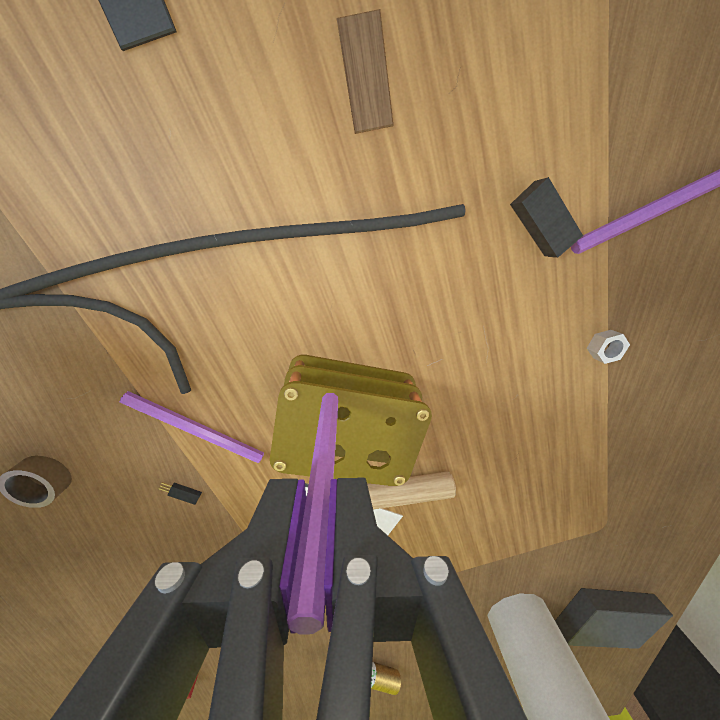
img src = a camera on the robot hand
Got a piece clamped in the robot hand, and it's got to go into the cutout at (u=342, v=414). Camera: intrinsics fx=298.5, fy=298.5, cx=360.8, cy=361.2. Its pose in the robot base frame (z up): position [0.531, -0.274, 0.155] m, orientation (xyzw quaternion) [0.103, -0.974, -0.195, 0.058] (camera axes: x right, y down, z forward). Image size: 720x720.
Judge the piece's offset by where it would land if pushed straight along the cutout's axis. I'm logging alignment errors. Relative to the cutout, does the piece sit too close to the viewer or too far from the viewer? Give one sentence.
It sits too close to the viewer.
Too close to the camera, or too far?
Too close.
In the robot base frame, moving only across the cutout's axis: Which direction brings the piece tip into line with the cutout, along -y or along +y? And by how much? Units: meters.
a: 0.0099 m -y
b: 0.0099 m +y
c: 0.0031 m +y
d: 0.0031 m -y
b
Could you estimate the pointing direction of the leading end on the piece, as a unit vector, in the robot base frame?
[-0.03, -0.03, -1.00]
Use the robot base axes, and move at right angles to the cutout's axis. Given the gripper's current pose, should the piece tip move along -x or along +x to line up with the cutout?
-x
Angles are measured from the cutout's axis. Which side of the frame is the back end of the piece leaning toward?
Left
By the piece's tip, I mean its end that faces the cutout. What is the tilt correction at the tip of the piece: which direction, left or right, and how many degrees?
Left, 2.1°
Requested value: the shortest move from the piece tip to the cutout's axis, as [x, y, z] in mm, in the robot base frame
[-7.5, 9.9, 0.0]
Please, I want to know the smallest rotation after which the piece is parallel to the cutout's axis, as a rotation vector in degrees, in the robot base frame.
[2, -2, 0]
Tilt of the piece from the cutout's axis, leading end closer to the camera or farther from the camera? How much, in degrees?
1.3° closer
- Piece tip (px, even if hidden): [330, 399]
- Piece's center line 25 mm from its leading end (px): [326, 435]
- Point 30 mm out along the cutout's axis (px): [343, 457]
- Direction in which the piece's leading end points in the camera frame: [-0.04, -0.41, 0.91]
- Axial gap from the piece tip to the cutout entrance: 0.0051 m
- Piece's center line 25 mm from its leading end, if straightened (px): [329, 434]
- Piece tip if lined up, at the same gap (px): [342, 420]
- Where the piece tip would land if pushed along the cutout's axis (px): [330, 393]
